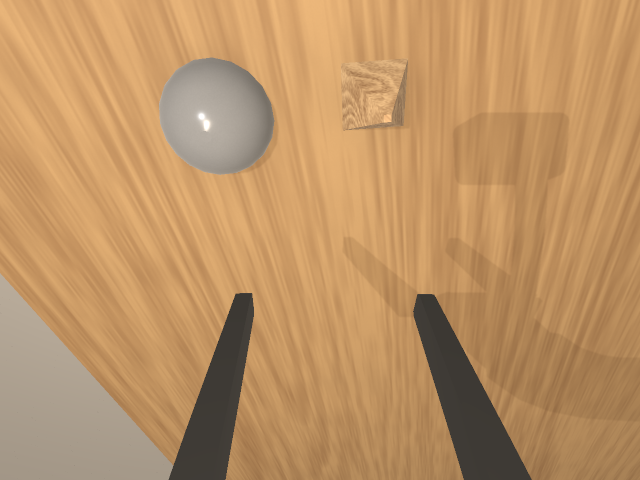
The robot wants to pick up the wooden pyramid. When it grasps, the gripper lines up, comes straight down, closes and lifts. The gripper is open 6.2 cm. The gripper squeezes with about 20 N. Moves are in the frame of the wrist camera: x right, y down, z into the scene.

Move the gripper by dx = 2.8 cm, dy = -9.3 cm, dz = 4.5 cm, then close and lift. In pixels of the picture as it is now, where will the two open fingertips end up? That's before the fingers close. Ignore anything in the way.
(324, 102) and (445, 105)

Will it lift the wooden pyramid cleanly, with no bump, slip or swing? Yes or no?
Yes
